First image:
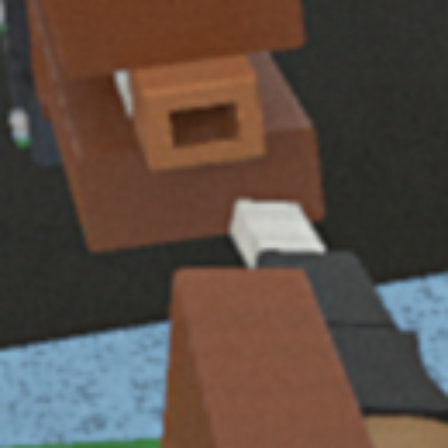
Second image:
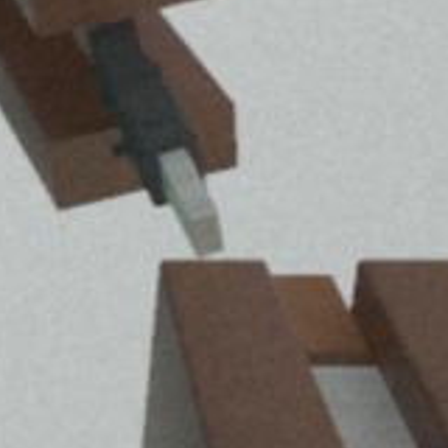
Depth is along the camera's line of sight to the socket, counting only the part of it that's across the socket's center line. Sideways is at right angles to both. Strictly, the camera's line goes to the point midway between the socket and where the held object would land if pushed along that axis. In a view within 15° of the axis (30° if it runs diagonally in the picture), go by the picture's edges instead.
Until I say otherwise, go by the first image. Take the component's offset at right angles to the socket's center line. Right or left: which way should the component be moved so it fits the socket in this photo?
left
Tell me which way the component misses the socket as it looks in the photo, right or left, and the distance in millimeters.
Right, 1.2 millimeters
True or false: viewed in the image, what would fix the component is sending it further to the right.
False
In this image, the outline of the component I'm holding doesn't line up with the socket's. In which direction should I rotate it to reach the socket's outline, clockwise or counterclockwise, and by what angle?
Counterclockwise, 15°.
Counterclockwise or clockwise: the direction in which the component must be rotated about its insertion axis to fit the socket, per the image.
counterclockwise
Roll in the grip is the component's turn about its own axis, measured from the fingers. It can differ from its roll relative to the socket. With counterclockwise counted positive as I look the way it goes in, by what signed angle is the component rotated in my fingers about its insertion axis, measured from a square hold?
-7°
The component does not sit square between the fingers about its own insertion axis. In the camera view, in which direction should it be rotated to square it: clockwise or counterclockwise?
Counterclockwise
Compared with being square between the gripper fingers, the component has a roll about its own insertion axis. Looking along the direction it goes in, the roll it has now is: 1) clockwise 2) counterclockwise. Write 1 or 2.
1
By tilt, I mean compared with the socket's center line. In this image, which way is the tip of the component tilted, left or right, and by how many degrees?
Left, 3 degrees
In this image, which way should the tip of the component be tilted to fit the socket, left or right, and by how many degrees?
Right, 3 degrees
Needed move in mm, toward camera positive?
5.8 mm
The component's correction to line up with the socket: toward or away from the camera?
Toward
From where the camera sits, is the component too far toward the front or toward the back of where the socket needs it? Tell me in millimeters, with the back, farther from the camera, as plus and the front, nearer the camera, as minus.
+5.8 mm
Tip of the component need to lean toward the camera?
No
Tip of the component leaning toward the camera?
Yes
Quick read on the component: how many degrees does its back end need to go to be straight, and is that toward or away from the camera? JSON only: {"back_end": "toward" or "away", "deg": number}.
{"back_end": "toward", "deg": 9}
